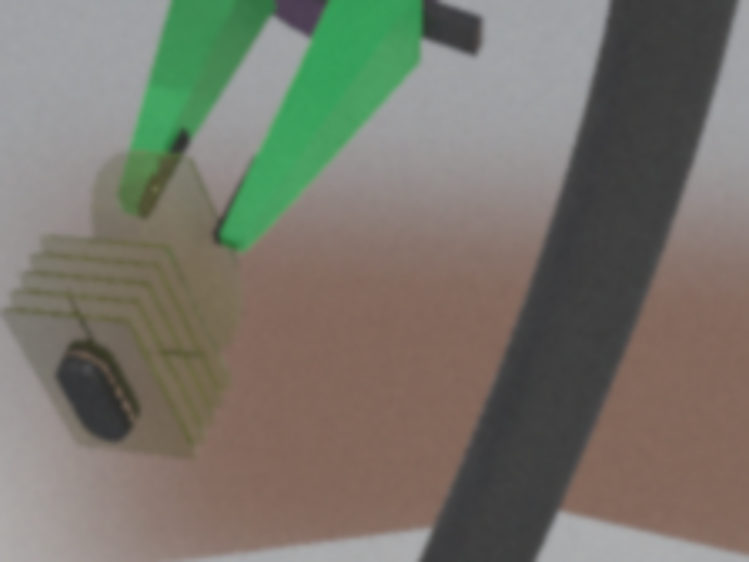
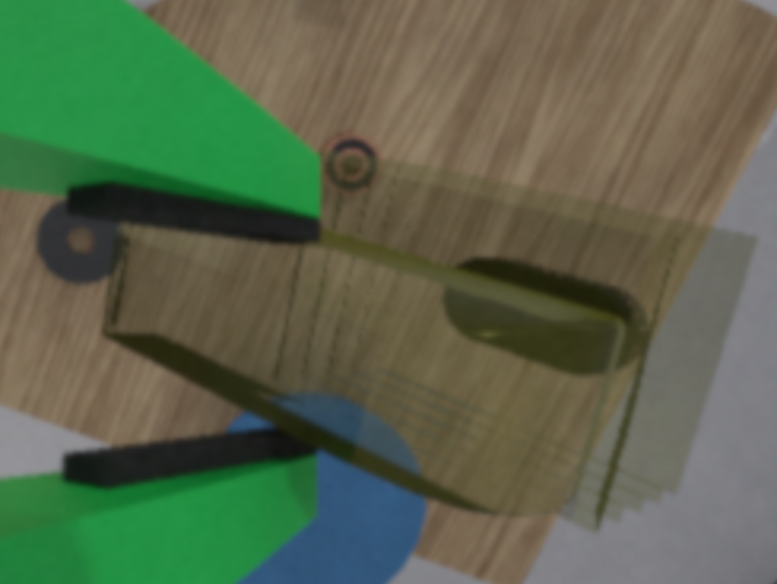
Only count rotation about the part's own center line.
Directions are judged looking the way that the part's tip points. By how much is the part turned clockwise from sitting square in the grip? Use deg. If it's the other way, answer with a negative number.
17
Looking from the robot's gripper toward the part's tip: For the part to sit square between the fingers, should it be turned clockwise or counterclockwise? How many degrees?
counterclockwise, 17 deg
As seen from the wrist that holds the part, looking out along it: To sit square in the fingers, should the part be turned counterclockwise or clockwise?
counterclockwise
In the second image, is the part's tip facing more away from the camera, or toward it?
away
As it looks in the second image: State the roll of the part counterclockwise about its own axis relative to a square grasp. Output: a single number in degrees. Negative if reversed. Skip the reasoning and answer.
-17
